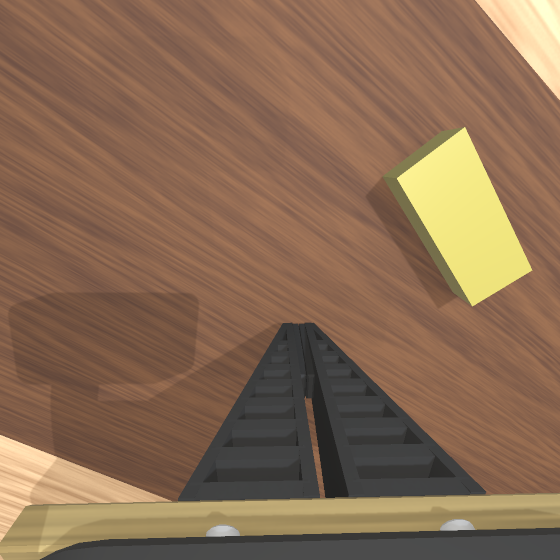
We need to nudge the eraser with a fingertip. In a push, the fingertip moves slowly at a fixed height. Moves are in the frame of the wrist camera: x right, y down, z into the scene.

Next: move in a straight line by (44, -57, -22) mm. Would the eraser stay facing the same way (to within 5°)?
No

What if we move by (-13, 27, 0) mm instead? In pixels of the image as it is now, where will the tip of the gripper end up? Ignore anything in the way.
(265, 403)
